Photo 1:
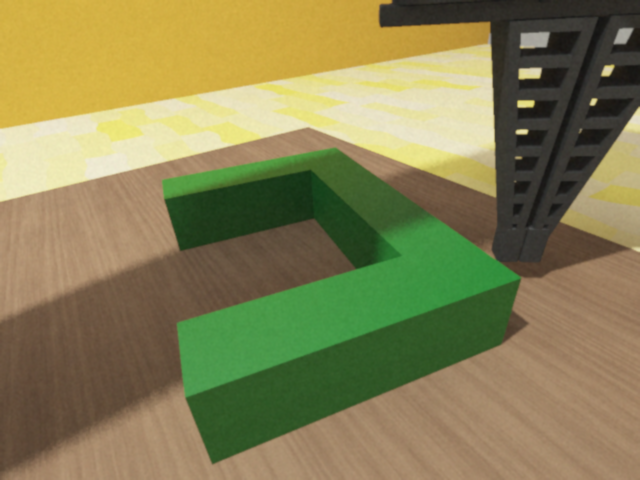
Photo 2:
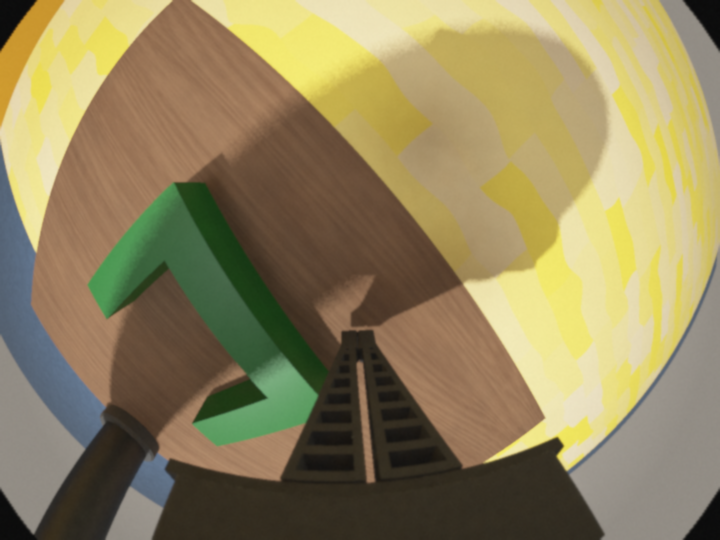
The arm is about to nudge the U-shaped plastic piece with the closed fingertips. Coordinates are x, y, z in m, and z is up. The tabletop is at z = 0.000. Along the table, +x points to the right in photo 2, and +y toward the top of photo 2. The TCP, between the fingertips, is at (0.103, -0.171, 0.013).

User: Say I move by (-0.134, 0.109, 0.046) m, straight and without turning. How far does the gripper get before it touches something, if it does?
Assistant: About 0.066 m

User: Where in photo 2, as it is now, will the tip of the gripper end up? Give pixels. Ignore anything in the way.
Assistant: (88, 171)

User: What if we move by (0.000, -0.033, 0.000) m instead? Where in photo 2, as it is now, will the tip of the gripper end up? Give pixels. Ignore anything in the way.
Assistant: (357, 378)

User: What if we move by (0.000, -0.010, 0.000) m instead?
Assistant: (357, 351)

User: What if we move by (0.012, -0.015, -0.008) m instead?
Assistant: (375, 349)
